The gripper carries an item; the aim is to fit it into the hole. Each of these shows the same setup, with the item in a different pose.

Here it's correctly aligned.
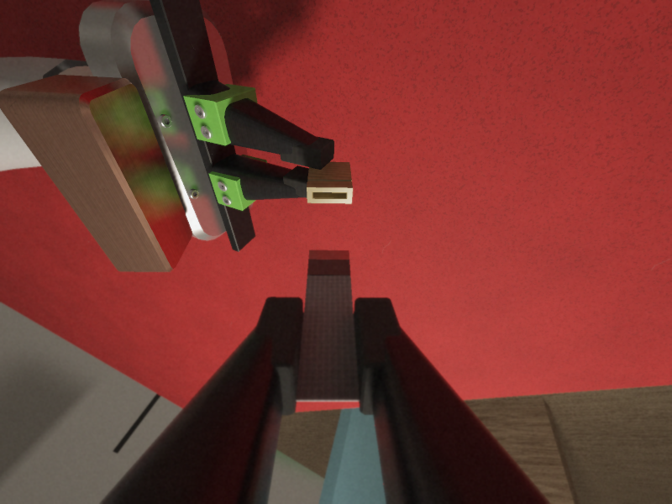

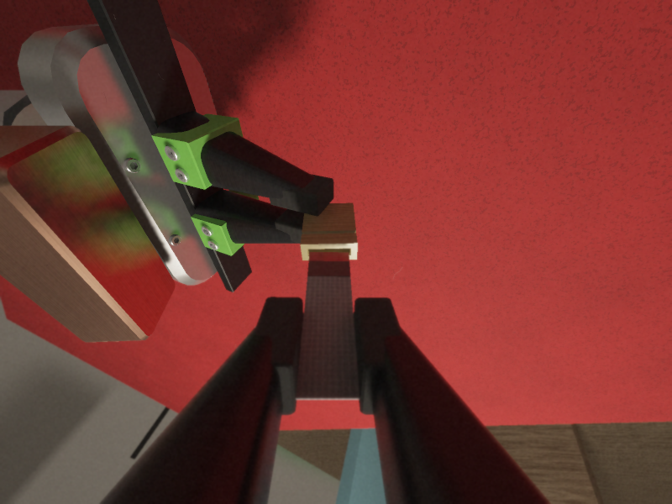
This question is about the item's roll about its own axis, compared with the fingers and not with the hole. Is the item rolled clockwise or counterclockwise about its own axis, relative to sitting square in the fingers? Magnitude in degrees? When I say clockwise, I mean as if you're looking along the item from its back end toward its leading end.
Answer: 0.0°

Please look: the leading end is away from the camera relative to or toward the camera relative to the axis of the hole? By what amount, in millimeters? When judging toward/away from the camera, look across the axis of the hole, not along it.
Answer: 2 mm toward

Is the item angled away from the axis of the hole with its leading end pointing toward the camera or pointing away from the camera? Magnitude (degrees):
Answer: 2.2° away

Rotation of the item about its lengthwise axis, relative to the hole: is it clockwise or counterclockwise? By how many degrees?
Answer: 2.5° clockwise

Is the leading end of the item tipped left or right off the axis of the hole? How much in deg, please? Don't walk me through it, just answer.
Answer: 0.0°

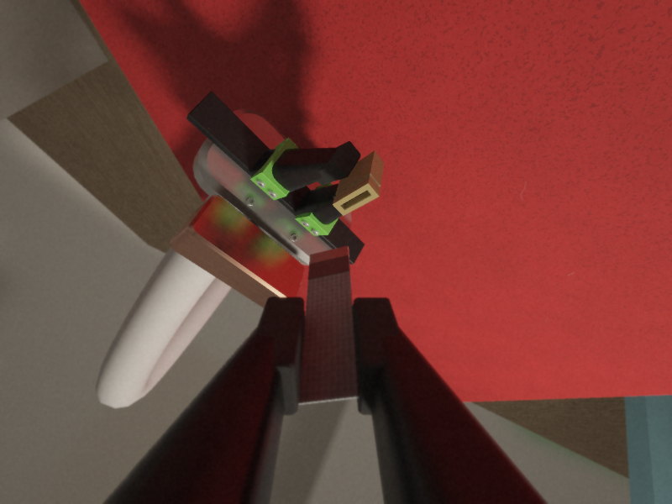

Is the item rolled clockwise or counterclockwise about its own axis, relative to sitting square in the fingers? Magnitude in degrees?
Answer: 18.3° counterclockwise

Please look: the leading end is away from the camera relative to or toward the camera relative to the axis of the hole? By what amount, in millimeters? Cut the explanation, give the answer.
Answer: 3 mm toward

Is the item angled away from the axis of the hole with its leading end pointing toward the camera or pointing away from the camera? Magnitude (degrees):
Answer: 9.0° away

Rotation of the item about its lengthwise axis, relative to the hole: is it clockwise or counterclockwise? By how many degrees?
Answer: 23.9° clockwise

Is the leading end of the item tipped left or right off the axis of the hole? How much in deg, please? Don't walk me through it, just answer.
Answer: 10.3° left

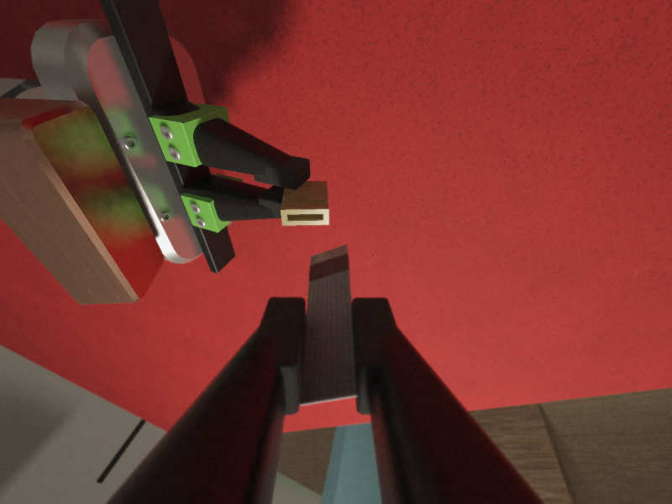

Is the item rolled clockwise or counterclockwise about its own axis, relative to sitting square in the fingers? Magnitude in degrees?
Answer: 25.0° counterclockwise

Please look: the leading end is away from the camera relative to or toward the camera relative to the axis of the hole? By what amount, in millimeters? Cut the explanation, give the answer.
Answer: 3 mm toward

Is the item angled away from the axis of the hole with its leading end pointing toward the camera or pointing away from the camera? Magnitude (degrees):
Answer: 2.1° toward

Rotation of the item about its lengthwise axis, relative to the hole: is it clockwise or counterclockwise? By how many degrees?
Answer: 25.0° counterclockwise

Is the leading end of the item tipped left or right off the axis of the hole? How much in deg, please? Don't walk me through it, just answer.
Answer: 2.7° right

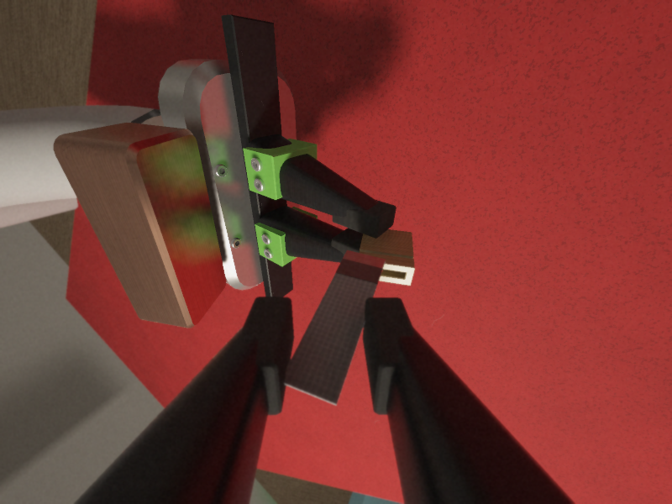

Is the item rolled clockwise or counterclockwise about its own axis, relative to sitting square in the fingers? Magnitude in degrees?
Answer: 1.4° counterclockwise

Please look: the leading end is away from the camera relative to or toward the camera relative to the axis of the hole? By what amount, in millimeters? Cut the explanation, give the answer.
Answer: 7 mm toward

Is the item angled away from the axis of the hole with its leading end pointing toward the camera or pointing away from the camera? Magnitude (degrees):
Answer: 7.5° toward

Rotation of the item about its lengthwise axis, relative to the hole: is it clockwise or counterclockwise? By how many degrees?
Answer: 0.0°

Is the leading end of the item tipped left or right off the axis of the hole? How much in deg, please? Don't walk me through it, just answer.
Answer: 9.2° right

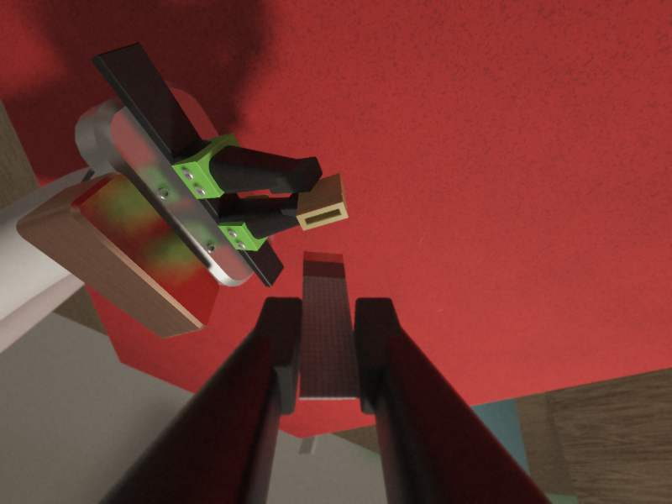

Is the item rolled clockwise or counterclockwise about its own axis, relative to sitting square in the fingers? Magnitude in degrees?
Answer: 8.1° clockwise

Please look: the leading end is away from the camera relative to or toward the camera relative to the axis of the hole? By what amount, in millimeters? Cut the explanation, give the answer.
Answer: 0 mm

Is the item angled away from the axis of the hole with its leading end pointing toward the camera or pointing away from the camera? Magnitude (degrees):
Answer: 1.5° away

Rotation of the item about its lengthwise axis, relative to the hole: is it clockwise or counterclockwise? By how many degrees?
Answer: 27.4° clockwise

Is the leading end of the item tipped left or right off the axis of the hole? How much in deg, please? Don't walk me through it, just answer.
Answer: 1.9° left

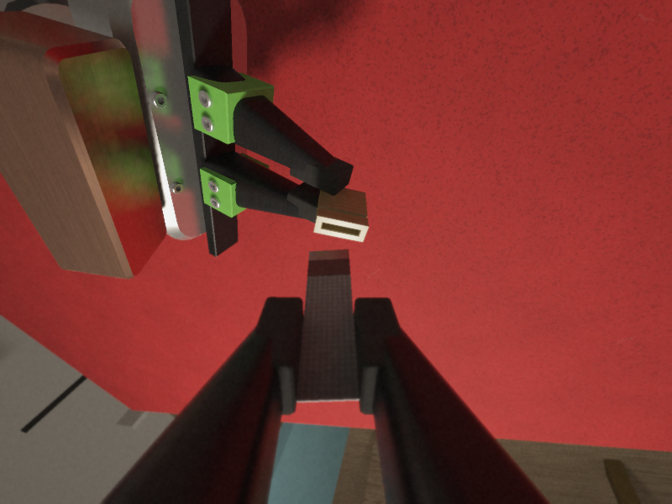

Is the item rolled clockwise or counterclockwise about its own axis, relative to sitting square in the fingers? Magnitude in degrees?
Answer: 5.2° counterclockwise

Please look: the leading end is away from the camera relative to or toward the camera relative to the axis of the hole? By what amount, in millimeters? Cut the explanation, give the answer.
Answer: 1 mm toward

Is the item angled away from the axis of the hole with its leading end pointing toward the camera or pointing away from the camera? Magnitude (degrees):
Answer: 0.6° toward

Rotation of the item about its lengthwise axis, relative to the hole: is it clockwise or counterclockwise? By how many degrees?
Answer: 16.8° counterclockwise

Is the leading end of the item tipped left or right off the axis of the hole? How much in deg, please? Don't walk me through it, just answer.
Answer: 2.6° left

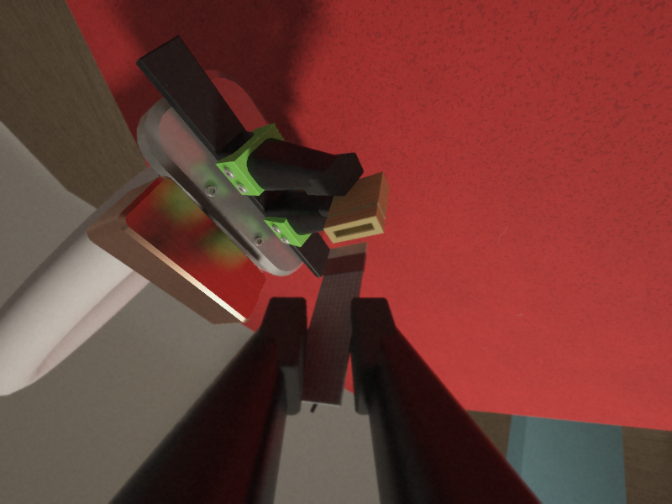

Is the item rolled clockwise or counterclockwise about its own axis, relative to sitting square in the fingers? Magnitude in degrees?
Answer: 28.6° counterclockwise

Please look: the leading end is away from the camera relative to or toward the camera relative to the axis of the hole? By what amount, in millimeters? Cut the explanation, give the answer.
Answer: 0 mm

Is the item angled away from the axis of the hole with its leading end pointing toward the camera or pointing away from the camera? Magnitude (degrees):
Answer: 0.1° away

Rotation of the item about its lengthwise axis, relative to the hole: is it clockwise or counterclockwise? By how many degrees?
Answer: 0.0°

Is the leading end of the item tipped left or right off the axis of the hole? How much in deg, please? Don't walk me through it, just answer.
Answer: 0.0°
